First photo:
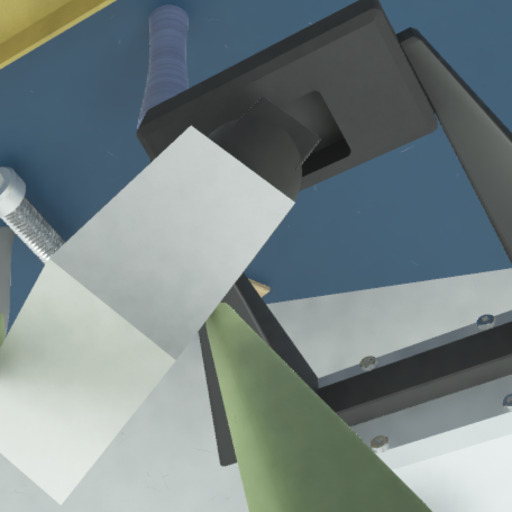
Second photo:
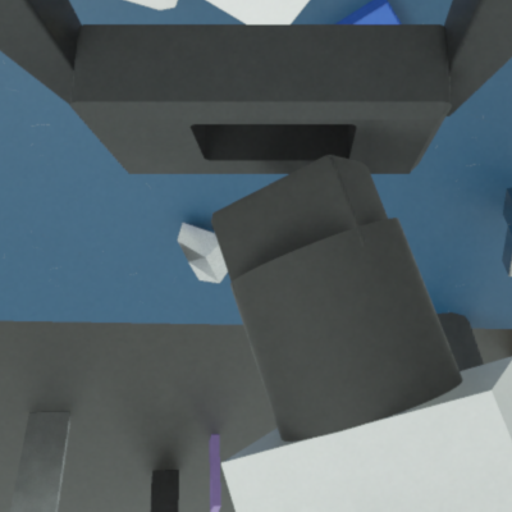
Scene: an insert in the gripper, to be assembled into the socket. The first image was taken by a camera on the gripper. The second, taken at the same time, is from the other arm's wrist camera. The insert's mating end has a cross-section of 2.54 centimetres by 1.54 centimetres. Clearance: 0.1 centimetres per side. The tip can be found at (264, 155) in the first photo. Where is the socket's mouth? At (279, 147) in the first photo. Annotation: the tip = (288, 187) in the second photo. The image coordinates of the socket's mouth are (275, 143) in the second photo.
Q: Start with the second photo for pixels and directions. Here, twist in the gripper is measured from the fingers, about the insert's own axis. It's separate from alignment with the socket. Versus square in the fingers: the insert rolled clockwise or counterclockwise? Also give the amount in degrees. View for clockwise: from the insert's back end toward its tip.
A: 28° clockwise
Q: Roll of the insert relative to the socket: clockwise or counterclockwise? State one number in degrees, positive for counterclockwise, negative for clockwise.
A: 30
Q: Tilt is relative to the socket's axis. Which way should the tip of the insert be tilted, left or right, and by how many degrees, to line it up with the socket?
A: Right, 20 degrees
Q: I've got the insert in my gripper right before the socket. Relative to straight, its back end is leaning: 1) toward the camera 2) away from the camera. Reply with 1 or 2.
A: 2
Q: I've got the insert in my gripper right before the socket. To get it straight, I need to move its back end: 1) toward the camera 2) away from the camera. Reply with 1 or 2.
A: 1
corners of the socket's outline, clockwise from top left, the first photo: (208, 141), (317, 88), (353, 154), (243, 203)
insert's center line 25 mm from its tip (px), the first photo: (217, 209)
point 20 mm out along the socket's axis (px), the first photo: (276, 181)
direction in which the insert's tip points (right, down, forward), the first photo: [0.53, -0.46, 0.72]
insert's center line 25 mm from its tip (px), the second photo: (337, 323)
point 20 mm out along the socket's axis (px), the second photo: (273, 255)
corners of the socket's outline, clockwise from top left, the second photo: (188, 123), (357, 123), (348, 160), (205, 160)
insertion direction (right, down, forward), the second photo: [0.00, -0.96, 0.27]
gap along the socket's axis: 7 mm
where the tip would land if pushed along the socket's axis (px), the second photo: (288, 148)
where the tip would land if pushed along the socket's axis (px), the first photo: (265, 143)
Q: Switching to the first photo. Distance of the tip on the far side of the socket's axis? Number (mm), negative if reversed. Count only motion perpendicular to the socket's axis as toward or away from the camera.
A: -1
